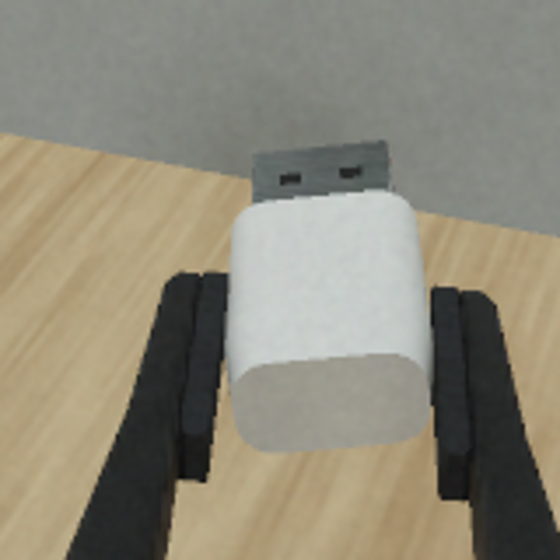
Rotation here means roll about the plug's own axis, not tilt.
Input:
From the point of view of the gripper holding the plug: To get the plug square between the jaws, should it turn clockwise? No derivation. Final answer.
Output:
yes
